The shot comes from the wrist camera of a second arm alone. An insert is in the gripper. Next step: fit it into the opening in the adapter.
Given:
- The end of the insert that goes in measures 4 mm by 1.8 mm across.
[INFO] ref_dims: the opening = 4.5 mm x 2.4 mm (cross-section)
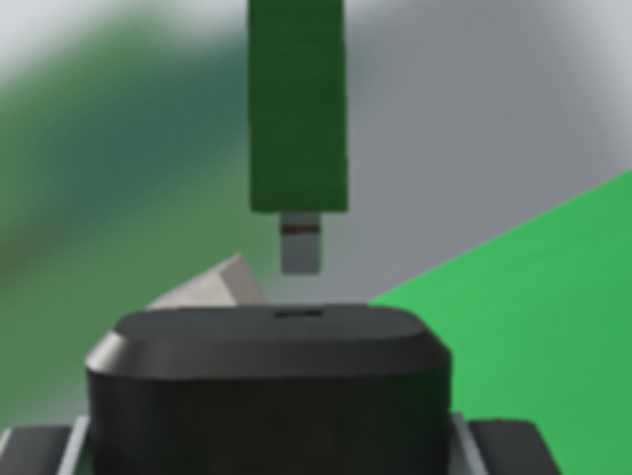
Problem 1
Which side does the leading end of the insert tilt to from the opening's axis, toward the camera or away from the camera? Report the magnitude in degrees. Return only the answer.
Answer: Toward, 6 deg
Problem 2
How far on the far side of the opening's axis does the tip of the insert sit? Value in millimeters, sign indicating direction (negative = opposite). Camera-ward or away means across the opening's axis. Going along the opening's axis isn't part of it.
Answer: 8
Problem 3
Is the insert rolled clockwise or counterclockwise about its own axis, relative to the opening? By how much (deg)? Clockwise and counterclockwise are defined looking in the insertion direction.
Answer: Hard to tell from this view: somewhere between 31 deg clockwise and 0 deg. A closer look or another angle would help.
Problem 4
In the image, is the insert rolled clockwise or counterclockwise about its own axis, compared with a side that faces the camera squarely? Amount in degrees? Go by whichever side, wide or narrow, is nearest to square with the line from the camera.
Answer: Hard to tell from this view: somewhere between 23 deg clockwise and 7 deg counterclockwise. I'd look again from closer, or from another side.
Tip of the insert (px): (301, 274)
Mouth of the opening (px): (298, 313)
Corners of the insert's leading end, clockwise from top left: (283, 275), (286, 274), (319, 274), (317, 275)
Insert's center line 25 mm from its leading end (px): (297, 32)
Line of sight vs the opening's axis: 79 deg
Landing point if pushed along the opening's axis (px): (301, 299)
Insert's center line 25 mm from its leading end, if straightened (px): (298, 27)
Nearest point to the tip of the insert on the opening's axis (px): (298, 287)
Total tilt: 6 deg
